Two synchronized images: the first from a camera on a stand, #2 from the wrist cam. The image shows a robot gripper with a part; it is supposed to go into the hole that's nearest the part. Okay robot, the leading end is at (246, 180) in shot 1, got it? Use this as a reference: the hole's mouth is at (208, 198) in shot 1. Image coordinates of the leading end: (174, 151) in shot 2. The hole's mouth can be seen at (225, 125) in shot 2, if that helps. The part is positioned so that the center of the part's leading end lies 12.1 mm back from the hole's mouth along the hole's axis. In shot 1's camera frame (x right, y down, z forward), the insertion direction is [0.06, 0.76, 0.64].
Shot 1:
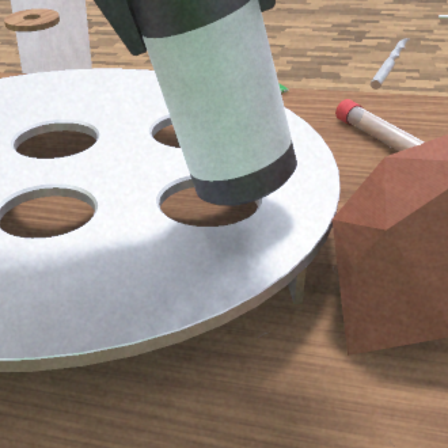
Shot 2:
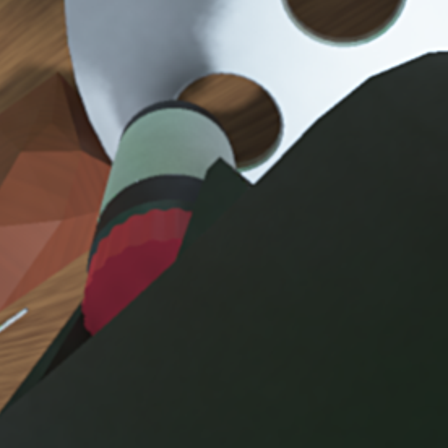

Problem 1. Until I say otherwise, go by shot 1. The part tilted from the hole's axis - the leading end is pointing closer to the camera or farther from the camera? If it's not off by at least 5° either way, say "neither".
neither
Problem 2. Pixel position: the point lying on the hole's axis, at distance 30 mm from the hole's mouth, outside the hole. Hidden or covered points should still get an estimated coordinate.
(209, 123)
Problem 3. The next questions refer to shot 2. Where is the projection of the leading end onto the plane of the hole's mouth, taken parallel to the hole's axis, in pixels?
(181, 132)
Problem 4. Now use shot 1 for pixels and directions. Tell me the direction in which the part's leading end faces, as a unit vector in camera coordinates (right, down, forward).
[0.34, 0.75, 0.57]
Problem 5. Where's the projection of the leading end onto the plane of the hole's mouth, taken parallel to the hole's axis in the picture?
(245, 209)
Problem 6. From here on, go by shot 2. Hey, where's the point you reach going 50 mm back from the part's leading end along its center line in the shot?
(173, 224)
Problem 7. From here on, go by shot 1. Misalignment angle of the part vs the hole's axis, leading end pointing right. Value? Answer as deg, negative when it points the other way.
+17
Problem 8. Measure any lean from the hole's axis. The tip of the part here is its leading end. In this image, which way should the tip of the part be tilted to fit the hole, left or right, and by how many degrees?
Left, 17 degrees
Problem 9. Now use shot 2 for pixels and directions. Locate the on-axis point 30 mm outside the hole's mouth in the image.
(211, 176)
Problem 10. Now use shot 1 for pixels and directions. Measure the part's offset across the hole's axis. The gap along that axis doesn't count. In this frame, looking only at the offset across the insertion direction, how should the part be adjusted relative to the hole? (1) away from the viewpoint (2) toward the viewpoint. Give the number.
1
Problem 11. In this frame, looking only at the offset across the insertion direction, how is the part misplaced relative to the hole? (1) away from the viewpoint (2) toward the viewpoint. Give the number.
2
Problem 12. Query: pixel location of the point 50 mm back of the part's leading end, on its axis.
(206, 43)
